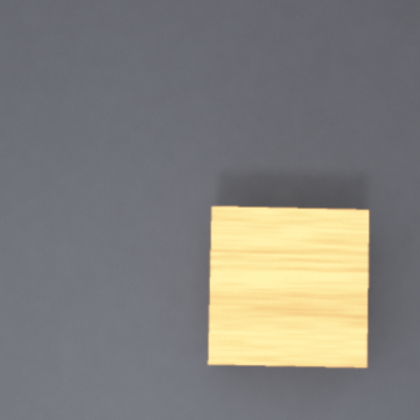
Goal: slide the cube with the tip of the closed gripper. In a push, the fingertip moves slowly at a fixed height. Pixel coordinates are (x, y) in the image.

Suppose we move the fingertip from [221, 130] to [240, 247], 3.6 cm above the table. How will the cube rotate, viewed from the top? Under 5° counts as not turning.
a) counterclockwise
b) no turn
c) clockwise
a

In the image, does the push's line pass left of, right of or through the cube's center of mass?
Left of it
